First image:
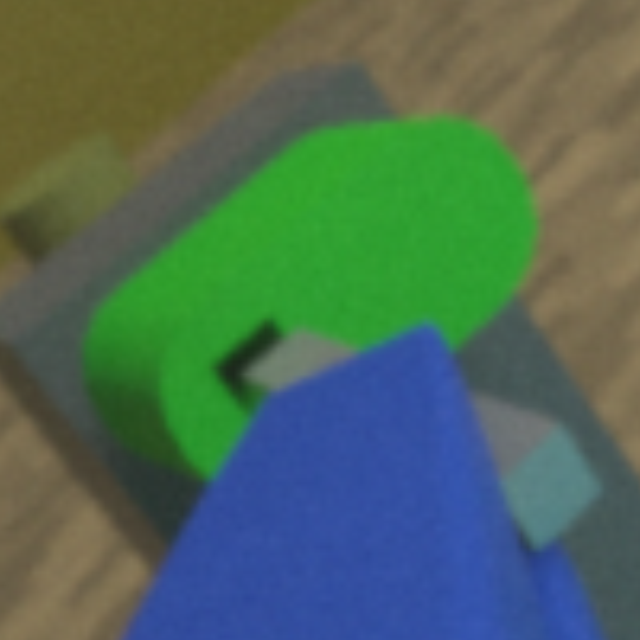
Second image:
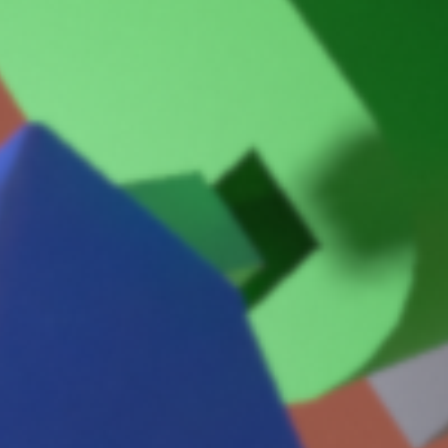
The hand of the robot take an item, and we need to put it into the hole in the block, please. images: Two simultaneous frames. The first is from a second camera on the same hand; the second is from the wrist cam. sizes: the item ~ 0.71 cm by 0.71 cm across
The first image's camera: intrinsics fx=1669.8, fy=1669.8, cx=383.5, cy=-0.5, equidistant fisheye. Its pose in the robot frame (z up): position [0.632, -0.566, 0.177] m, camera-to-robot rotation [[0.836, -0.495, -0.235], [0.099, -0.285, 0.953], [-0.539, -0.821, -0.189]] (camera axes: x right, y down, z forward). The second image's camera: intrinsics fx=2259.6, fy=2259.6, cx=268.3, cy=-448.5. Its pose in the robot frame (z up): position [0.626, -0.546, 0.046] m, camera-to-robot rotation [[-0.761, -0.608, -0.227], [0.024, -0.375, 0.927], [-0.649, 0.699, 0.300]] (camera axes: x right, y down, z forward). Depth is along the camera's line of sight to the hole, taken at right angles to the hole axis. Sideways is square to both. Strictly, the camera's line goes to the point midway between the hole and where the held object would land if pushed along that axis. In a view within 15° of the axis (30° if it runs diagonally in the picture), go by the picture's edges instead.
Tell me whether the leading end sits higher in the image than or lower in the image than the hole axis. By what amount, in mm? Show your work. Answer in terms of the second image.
Leading end at (192,251), hole at (247,232)
Gap along the axis ≈ 6.7 mm
Pushed straight in, it lands at (247,236)
Its miss has a component of 4.3 px toward the bottom of the picture
Scale that way ≈ 15.8 px/mm
Offset = 4.3 / 15.8 = 0.3 mm
Answer: lower, 0.3 mm
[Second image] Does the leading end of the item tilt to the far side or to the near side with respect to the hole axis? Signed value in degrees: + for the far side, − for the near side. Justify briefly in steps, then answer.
Leading end at (192,251)
10 mm back along its center line: (116,268)
If it were straight, that would be at (100,275)
The difference has a component of 16.6 px to the near side
At about 13.68 px/mm, that's 16.6 / 13.68 = 1.2 mm
Its tail end leans asin(1.2 / 10) = 7° that way, so its leading end points to the far side
Answer: 7
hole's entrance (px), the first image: (263,373)
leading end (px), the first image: (290,379)
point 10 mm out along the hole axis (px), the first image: (307,382)
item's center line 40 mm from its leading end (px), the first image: (539,484)
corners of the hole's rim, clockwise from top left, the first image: (210,367), (270,315), (315,378), (257,430)
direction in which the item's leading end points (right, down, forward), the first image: [-0.51, -0.01, 0.86]
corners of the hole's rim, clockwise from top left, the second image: (175,218), (253,143), (322,246), (242,321)
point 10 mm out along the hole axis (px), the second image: (163,254)
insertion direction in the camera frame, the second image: [0.52, 0.12, 0.85]
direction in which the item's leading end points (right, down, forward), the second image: [0.42, 0.17, 0.89]
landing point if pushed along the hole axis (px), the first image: (260,373)
